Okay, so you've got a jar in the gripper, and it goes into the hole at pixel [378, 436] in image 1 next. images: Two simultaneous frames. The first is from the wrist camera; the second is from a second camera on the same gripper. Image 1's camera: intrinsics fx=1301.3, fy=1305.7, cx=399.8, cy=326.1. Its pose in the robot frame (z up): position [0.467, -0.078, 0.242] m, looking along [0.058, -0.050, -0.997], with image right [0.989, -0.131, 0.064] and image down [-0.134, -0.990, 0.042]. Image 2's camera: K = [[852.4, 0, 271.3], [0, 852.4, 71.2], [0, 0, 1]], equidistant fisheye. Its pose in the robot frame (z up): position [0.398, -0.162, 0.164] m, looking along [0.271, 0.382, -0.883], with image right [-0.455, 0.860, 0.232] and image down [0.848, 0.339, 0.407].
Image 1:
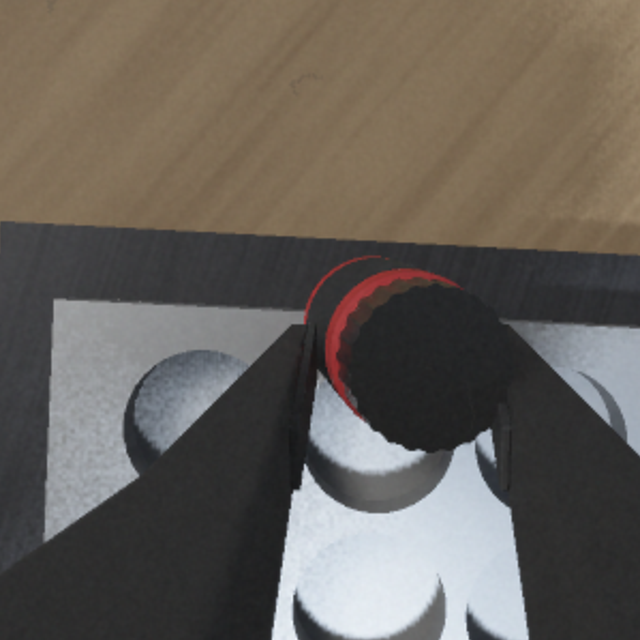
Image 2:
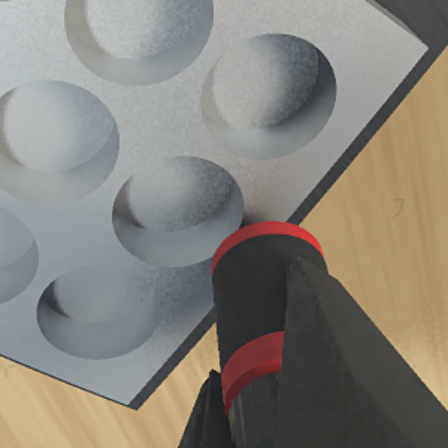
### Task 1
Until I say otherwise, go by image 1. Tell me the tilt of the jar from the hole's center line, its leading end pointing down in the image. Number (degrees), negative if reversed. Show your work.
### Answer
Leading end at [370, 324]
50 mm back along its center line: [431, 368]
If it were straight, that would be at [387, 341]
The difference has a component of 27.5 px down in the image
At about 8.15 px/mm, that's 27.5 / 8.15 = 3.4 mm
Its back end leans asin(3.4 / 50) = 4° that way, so its leading end points up in the image
So: -4
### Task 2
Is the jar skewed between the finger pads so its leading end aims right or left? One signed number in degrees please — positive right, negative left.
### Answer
-10
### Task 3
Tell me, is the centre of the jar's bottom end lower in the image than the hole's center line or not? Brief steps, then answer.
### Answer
Leading end at [370, 324], hole at [378, 436]
Gap along the axis ≈ 5.5 mm
Pushed straight in, it lands at [369, 323]
Its miss has a component of 113.1 px up in the image
Scale that way ≈ 6.05 px/mm
Offset = 113.1 / 6.05 = 18.7 mm
So: No
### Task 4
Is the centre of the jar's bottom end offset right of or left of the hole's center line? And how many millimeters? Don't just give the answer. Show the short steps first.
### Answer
Leading end at [370, 324], hole at [378, 436]
Gap along the axis ≈ 5.5 mm
Pushed straight in, it lands at [369, 323]
Its miss has a component of 9.3 px left
Scale that way ≈ 6.04 px/mm
Offset = 9.3 / 6.04 = 1.5 mm
So: 1.5 mm left
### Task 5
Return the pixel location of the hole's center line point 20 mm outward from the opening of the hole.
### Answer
[384, 452]
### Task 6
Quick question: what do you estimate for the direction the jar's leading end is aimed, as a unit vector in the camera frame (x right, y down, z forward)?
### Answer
[-0.17, -0.11, 0.98]
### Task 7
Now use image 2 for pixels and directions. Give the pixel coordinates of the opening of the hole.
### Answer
[178, 213]
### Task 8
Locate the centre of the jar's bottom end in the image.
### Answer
[266, 259]
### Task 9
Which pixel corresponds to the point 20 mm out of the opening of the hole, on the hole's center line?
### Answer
[194, 277]
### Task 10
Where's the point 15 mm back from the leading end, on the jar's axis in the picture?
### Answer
[275, 311]
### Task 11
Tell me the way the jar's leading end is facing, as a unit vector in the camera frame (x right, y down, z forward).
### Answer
[-0.11, -0.46, 0.88]
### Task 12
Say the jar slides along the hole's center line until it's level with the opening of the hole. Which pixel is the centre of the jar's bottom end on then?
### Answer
[260, 243]
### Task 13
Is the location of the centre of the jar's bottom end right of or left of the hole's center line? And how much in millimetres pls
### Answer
13.6 mm right
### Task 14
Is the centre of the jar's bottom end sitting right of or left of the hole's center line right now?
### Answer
Right
